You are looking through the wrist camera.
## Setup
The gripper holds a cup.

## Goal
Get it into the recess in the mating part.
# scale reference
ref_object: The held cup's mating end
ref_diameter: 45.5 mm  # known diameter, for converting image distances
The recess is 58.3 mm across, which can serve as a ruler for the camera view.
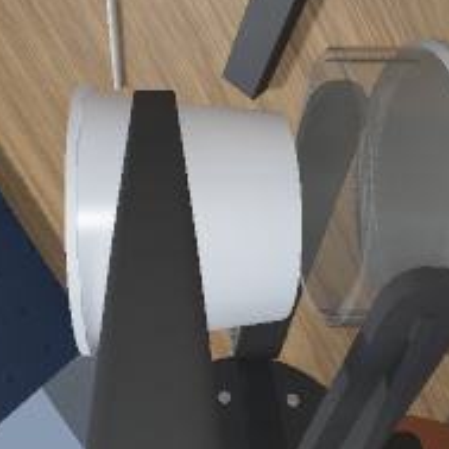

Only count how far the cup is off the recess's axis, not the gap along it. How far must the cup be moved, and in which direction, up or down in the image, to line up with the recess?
6.3 mm up
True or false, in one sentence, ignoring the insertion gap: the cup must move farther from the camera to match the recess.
True, it must move farther from the camera.
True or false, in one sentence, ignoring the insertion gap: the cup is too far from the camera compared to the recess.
False, it is not too far from the camera.
